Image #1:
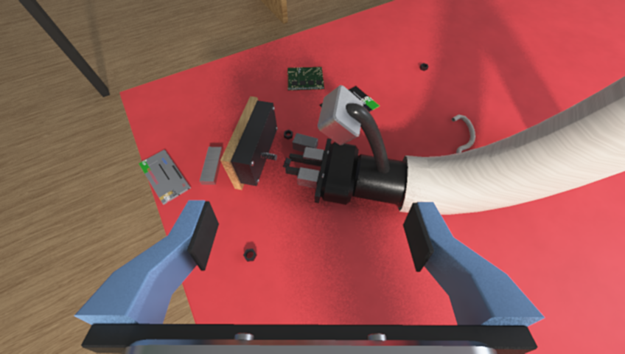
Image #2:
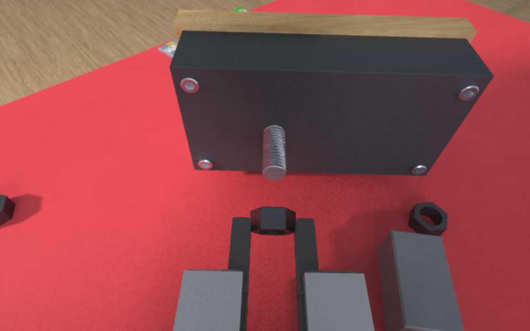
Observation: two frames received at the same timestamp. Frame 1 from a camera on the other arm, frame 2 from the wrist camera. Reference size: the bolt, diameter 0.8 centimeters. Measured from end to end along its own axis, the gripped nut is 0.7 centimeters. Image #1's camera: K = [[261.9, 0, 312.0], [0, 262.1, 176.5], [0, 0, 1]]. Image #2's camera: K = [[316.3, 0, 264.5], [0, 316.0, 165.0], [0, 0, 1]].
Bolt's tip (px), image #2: (274, 173)
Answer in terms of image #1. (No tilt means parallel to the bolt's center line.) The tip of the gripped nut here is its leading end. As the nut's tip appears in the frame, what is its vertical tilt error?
Tip tilted up
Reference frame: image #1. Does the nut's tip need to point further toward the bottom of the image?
Yes
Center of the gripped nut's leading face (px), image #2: (273, 211)
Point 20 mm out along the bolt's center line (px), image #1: (291, 160)
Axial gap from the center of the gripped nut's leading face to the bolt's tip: 10 mm
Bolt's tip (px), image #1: (276, 157)
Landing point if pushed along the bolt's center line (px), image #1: (276, 160)
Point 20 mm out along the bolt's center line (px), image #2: (274, 228)
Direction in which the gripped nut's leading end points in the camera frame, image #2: [0.03, -0.93, 0.36]
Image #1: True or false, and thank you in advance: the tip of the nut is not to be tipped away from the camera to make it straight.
False
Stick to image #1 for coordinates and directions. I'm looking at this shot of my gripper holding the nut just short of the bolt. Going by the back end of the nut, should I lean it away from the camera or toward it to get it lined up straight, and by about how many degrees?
Toward the camera, 15°
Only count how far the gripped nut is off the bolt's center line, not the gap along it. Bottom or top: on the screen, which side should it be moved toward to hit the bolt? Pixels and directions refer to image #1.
top
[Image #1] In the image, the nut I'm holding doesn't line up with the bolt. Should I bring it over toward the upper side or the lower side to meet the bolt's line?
upper
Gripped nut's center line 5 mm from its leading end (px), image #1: (288, 163)
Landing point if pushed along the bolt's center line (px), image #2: (273, 186)
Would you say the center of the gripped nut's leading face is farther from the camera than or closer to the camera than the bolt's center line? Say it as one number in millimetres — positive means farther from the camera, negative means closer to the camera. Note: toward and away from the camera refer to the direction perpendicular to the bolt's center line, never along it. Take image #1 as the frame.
+6
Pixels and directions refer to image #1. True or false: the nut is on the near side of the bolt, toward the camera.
False
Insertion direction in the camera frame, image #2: [0.02, -0.77, 0.63]
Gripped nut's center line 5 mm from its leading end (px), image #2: (272, 226)
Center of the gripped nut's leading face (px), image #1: (284, 162)
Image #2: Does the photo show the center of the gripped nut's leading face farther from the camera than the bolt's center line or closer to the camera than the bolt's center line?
Farther
